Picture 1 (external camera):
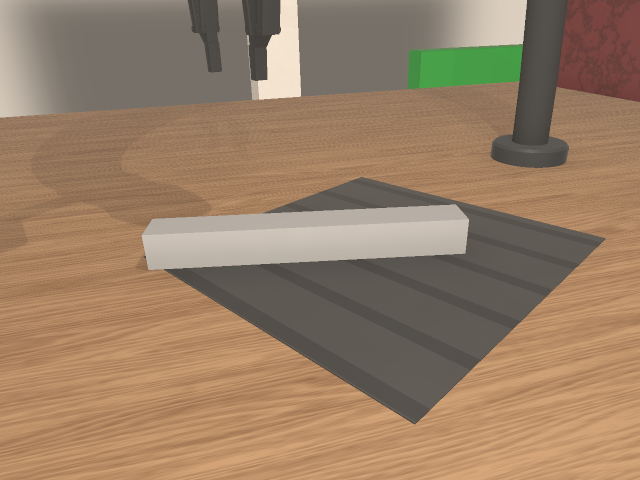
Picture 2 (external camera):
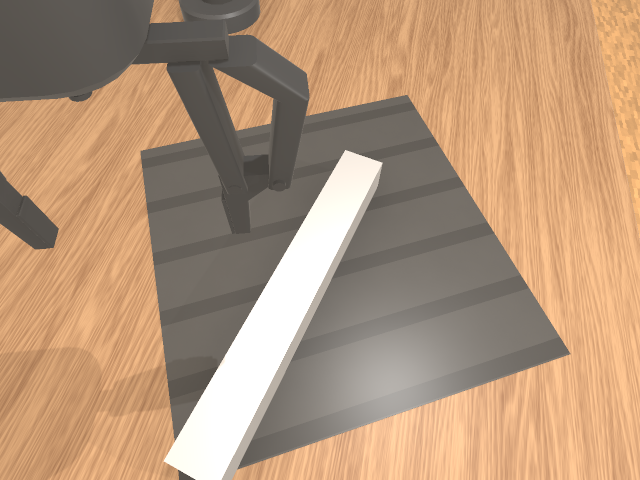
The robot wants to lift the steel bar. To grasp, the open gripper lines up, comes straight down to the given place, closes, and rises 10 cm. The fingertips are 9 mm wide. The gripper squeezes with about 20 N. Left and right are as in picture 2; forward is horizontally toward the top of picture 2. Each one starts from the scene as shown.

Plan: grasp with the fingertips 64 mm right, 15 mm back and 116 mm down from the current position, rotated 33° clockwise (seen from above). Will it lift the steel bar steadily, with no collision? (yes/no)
no

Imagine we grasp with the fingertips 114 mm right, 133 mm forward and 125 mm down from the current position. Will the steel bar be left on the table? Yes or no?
Yes

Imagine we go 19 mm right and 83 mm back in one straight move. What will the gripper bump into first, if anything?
Nothing

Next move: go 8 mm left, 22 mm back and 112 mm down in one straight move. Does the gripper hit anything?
Yes

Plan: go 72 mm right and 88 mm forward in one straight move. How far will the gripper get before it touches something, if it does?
All the way

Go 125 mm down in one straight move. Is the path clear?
No
